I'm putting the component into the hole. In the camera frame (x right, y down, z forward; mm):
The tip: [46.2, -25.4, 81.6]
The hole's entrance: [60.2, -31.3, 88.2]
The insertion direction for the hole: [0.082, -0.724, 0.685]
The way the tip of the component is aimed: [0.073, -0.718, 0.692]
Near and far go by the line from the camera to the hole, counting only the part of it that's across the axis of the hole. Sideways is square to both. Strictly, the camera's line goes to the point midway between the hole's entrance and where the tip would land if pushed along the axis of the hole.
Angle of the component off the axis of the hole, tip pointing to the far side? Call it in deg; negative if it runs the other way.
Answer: 0
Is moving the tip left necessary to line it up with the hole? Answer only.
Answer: no
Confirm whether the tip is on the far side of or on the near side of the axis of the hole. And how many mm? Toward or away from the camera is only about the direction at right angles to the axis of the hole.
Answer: 10.2 mm to the near side
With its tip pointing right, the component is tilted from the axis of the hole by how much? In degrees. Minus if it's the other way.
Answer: -1
